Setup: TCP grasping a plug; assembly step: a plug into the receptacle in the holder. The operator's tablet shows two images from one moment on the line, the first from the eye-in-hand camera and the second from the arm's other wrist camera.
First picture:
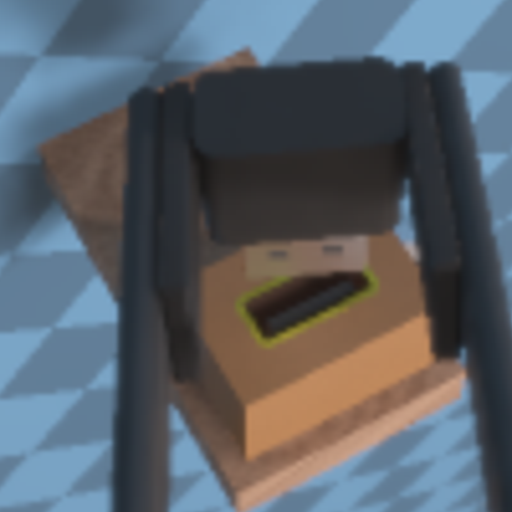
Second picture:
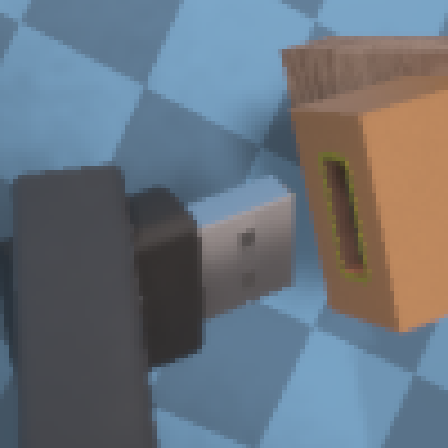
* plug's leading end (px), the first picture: (304, 254)
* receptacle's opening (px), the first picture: (307, 295)
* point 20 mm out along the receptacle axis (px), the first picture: (310, 201)
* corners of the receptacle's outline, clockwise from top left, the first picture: (241, 302), (348, 248), (373, 286), (265, 342)
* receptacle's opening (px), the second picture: (344, 217)
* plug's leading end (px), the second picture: (284, 230)
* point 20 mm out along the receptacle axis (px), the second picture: (174, 271)
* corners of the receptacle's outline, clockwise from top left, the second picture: (321, 158), (344, 161), (366, 277), (343, 271)
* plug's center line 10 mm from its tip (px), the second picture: (200, 262)
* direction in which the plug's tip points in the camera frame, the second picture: [0.92, -0.29, 0.26]
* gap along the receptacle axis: 7 mm
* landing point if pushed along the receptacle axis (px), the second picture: (337, 213)
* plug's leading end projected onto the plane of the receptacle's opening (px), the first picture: (303, 283)
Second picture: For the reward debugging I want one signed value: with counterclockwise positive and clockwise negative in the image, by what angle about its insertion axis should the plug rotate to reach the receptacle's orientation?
25.6°
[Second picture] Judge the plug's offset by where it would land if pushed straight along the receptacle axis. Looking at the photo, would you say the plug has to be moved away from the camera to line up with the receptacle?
No
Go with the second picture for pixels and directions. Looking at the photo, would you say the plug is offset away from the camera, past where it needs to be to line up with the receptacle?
Yes
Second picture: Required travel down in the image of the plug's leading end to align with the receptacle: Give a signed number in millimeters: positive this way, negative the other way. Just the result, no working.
1
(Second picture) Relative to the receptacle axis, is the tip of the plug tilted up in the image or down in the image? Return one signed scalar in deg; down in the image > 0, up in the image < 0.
-3.1
